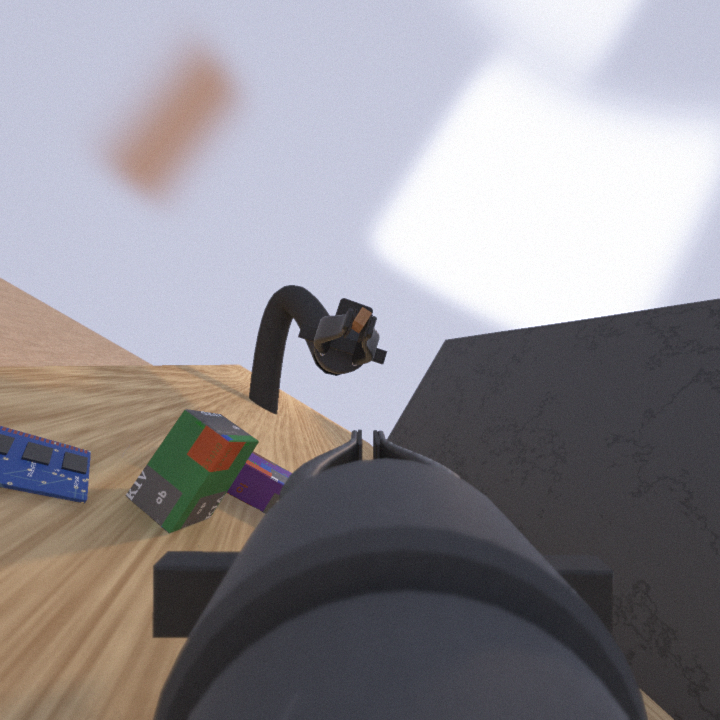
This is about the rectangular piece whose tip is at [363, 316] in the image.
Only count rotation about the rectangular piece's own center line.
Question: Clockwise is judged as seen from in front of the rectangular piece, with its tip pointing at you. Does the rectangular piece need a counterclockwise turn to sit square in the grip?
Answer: yes
